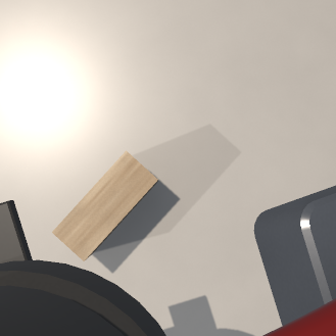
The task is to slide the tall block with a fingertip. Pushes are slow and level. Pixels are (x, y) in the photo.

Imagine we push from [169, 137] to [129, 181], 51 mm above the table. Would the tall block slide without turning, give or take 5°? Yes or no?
Yes
